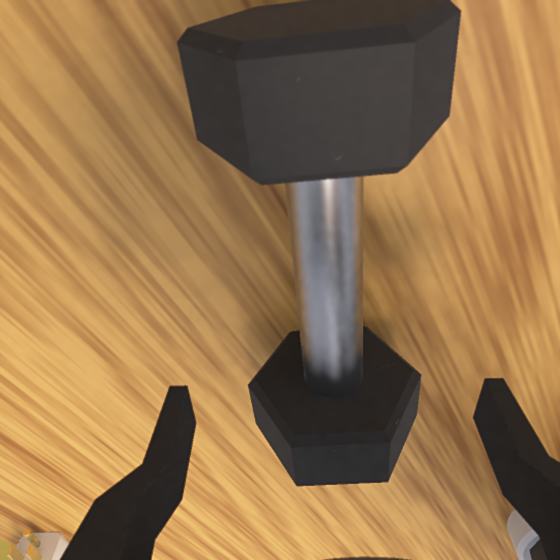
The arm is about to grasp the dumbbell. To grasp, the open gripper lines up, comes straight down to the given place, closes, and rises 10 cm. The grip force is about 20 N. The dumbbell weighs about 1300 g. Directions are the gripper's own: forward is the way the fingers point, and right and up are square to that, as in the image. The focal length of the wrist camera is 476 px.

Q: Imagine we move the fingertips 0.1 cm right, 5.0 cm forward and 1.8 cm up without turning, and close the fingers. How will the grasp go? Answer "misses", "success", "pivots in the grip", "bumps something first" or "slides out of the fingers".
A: success
